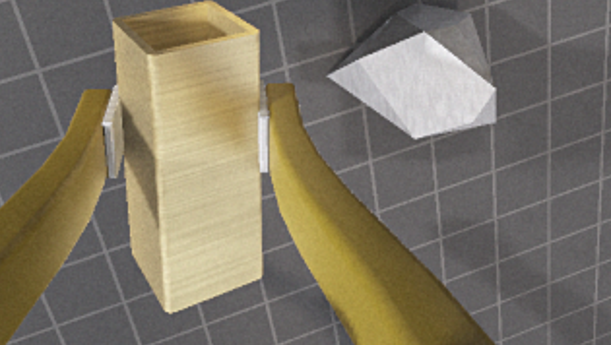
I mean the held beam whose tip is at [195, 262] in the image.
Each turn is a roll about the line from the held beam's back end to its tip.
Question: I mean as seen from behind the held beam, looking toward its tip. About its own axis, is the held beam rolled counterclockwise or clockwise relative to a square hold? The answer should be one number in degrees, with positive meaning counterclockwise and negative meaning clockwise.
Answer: 26
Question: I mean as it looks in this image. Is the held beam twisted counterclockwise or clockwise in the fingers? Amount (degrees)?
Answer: 26° counterclockwise
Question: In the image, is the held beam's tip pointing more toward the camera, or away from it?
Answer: away
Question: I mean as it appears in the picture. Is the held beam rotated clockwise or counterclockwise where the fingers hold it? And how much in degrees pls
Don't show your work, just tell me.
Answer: 26° counterclockwise
